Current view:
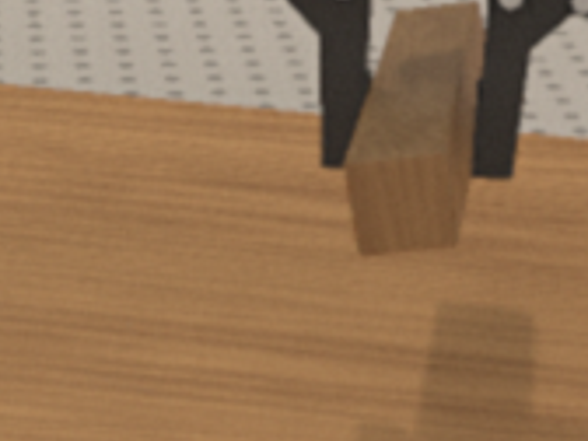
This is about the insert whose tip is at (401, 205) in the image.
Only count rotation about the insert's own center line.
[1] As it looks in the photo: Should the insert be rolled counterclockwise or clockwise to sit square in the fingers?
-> clockwise
